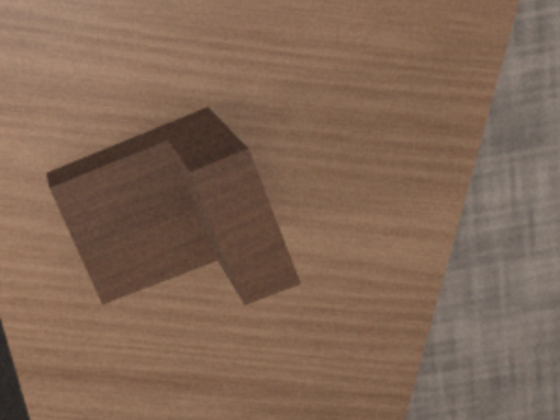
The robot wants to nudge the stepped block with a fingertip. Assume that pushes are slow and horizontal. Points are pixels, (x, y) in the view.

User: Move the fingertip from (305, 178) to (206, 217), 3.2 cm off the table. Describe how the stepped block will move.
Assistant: It slides along with almost no turn.
